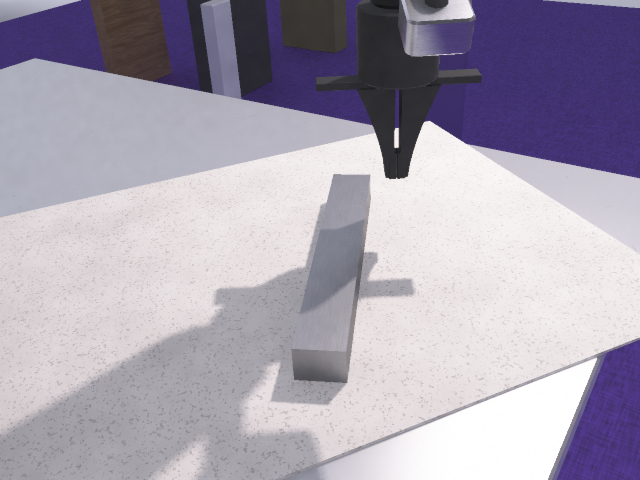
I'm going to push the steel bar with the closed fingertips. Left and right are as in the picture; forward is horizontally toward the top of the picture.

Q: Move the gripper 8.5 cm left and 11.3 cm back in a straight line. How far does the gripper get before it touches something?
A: All the way
